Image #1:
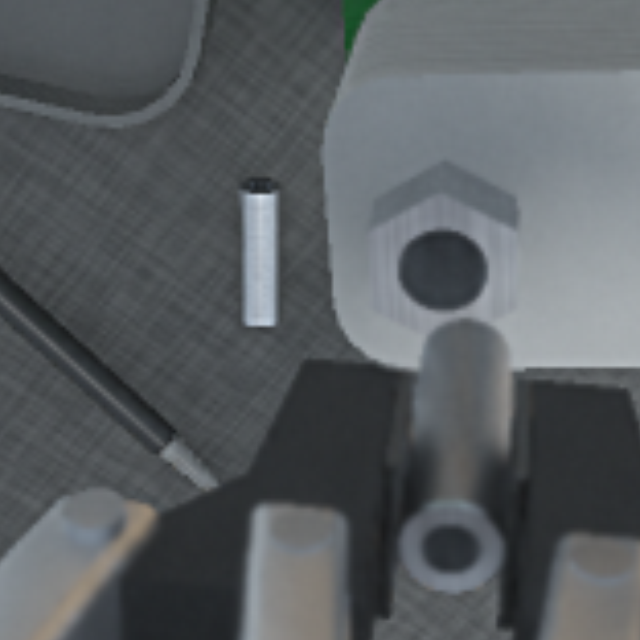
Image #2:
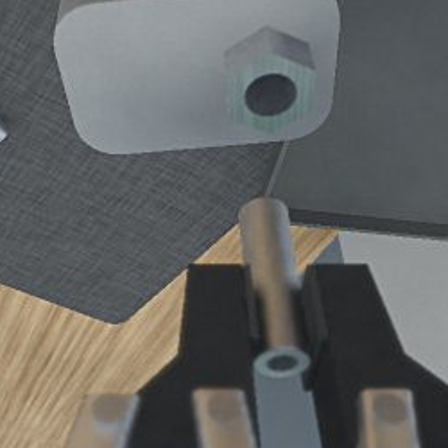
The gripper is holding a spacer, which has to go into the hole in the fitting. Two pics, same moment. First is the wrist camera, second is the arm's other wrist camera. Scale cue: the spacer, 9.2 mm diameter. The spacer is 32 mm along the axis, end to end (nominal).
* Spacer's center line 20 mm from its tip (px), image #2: (274, 302)
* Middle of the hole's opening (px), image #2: (270, 95)
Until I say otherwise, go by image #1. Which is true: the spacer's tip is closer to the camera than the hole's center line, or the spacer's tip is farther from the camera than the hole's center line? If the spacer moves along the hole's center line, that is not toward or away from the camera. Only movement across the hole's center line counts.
Closer
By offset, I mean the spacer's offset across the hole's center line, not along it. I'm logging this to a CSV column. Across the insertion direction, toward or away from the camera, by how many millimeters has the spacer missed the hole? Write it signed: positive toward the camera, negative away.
5.2
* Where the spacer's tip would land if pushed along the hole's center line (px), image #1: (477, 235)
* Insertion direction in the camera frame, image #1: [0.07, -0.40, 0.91]
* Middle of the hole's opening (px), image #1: (442, 271)
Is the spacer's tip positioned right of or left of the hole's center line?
Right
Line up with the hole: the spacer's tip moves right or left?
Left
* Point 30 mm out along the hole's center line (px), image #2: (287, 198)
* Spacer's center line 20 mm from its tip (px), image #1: (457, 469)
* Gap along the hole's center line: 29.2 mm
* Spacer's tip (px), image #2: (263, 214)
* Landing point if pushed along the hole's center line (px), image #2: (250, 115)
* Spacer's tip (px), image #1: (466, 358)
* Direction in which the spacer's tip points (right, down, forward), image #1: [0.06, -0.40, 0.91]
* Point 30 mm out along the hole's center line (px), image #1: (425, 402)
